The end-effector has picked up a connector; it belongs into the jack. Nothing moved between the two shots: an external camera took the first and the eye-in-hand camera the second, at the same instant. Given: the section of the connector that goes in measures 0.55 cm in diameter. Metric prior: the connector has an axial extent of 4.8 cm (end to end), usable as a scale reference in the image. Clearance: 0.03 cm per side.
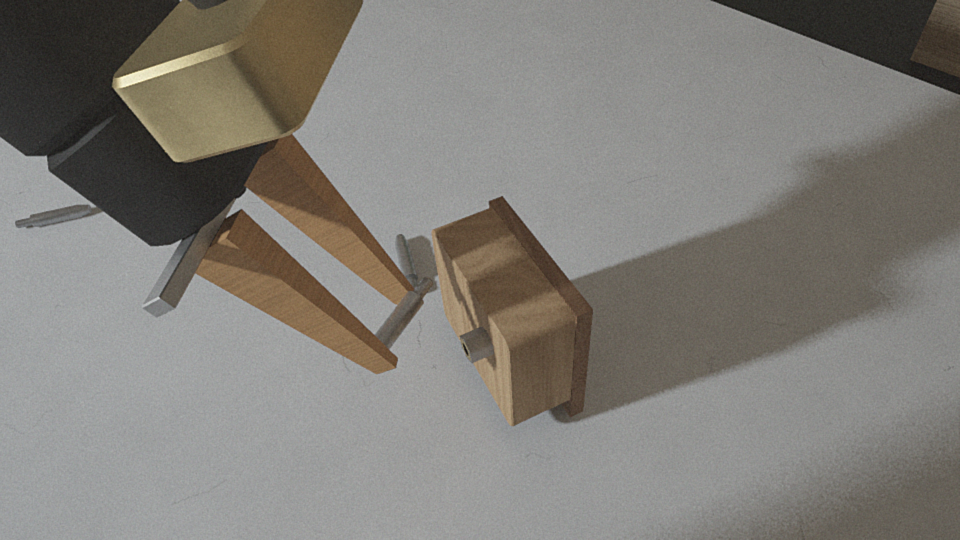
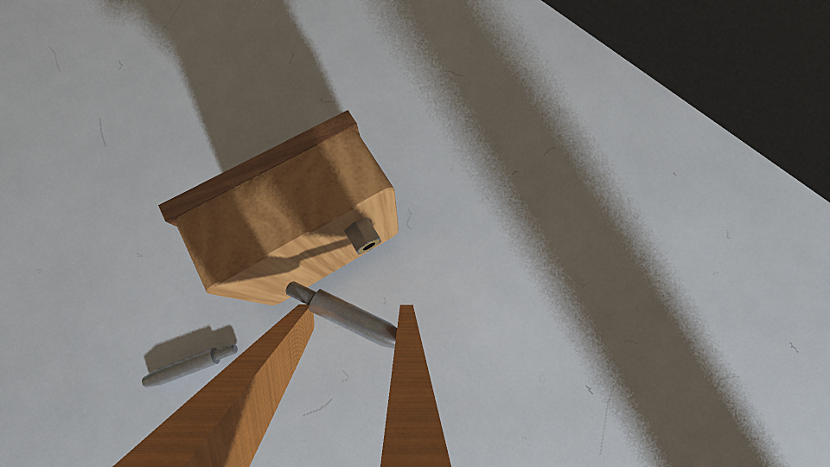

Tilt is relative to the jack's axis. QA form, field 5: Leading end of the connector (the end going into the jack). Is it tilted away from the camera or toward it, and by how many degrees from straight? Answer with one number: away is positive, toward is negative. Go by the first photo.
18°
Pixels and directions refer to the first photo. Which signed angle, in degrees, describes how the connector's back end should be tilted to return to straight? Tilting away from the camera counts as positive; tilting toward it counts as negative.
+18°
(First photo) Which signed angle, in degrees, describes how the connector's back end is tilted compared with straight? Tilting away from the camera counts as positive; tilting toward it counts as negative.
-18°
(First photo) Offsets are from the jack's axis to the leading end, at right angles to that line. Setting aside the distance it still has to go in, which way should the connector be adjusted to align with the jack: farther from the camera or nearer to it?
Nearer
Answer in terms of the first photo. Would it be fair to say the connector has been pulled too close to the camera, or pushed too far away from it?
pushed
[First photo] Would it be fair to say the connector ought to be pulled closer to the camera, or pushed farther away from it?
pulled
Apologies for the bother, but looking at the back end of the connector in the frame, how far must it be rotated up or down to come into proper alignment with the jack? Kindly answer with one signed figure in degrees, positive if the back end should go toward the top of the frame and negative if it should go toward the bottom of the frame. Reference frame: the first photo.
+29°
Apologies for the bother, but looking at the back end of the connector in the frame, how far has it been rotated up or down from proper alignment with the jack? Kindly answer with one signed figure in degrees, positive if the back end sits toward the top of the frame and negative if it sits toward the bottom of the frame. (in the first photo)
-29°
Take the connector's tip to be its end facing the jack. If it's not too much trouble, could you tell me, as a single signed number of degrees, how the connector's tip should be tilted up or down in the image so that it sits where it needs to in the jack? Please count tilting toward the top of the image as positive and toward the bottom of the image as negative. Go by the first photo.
-29°
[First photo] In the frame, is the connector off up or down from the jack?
up
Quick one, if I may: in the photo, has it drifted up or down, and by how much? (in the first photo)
Up, 34.2 mm
